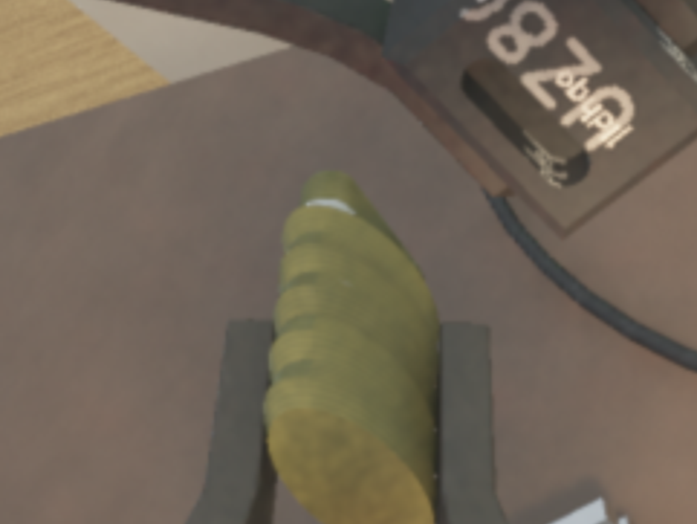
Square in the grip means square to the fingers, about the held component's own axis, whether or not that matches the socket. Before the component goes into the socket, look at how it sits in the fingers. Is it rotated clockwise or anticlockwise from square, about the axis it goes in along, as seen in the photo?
It's rotated anticlockwise from square.
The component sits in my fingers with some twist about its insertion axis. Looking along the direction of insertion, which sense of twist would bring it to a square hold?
Clockwise
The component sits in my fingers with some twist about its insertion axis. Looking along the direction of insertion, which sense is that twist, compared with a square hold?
Counterclockwise
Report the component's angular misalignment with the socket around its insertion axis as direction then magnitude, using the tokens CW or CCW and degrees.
CW 14
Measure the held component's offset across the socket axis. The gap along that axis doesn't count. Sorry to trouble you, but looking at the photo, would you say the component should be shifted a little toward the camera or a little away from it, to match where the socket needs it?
toward
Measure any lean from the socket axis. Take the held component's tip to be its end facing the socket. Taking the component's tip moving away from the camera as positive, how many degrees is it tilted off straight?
-13°
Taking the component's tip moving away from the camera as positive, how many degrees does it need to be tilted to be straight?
13°
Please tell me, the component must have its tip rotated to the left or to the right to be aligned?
To the right.
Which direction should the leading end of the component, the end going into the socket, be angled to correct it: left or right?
right
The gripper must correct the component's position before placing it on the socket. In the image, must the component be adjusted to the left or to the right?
To the right
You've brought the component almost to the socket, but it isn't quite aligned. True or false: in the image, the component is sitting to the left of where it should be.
True
